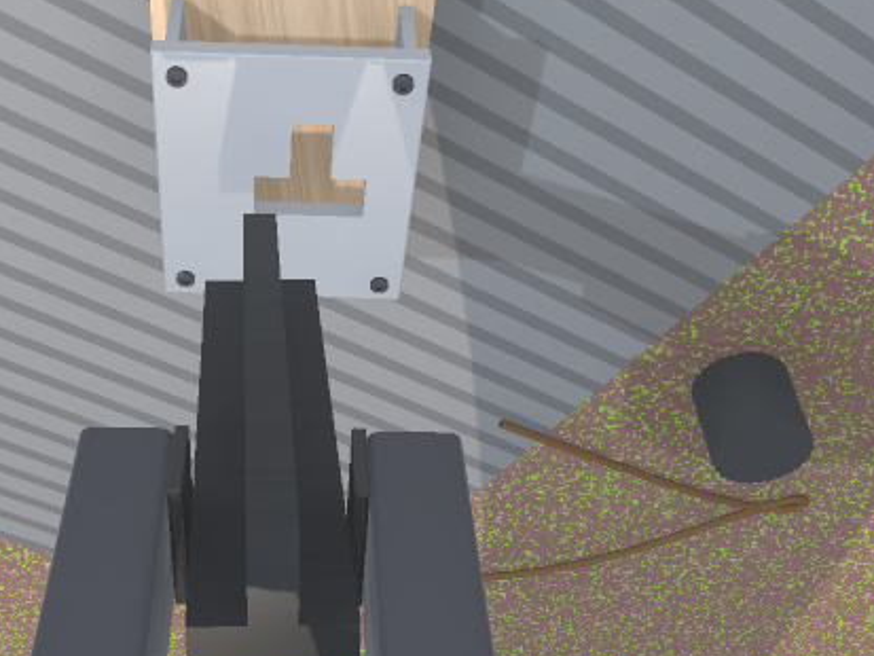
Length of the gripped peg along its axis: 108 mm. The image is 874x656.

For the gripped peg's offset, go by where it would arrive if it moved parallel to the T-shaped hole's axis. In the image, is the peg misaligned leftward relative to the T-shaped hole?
Yes
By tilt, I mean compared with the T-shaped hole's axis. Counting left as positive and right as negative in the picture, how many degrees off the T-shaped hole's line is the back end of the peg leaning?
-3°
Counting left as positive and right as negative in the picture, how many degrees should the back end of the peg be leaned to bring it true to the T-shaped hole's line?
3°
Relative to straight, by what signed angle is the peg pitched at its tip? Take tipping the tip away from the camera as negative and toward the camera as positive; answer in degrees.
-18°
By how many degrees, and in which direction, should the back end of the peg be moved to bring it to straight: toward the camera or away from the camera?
18°, away from the camera
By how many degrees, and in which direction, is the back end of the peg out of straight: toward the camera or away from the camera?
18°, toward the camera
